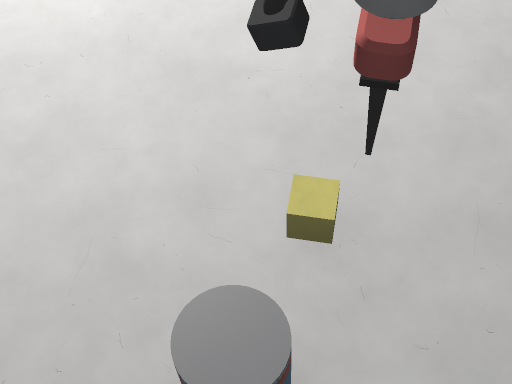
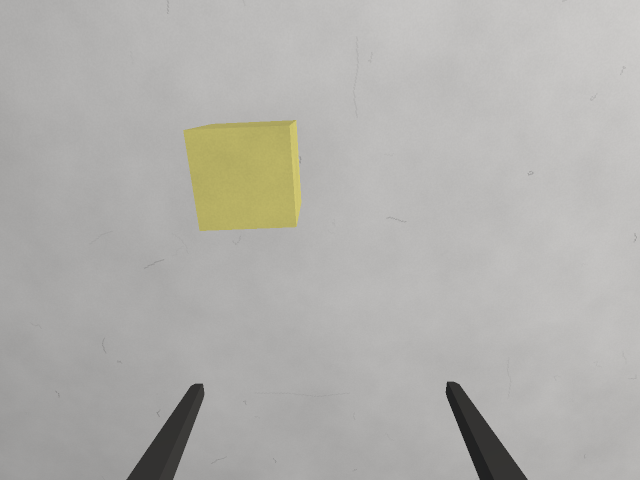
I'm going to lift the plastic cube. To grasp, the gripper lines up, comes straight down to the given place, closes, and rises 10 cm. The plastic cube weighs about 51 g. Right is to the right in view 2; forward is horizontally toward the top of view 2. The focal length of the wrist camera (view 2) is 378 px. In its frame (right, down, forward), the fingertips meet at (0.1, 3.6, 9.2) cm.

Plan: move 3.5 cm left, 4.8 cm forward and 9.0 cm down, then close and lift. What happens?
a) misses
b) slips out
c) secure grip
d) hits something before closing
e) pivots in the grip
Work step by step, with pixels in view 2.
Open fingertips: (172, 146) and (311, 144)
Their height above the table: 1.5 cm
Way in: clear.
The fingers overlap it by 2.3 cm from their tips.
Width at the pads: 3.8 cm
Once gripped, the pads press on it head-on.
Weight: about 51 g
Center of mass: (251, 171), 1.1 cm horizontally from the middle of where it's gripped
The pads can hold that.
Answer: c
